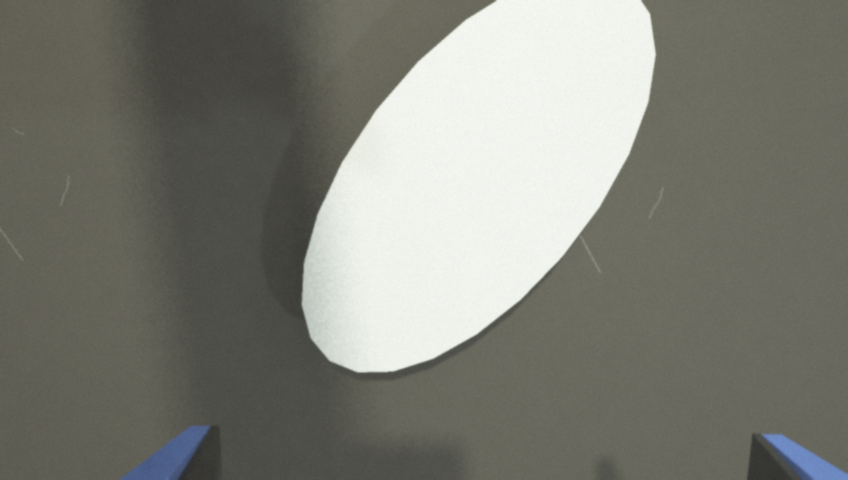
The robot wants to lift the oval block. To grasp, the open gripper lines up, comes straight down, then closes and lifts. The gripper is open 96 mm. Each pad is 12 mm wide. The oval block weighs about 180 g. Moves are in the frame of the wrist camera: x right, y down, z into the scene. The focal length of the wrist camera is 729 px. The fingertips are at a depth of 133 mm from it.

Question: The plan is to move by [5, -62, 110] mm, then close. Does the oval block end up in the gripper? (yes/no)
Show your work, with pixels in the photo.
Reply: Open fingertips: [327, 171] and [614, 174]
Their height above the table: 6 mm
Way in: clear.
The fingers overlap it by 18 mm from their tips.
Width at the pads: 91 mm
Once gripped, the pads press on it about 25° from head-on.
Weight: about 180 g
Center of mass: [469, 179], 2 mm horizontally from the middle of where it's gripped
The pads can hold that.
Answer: yes
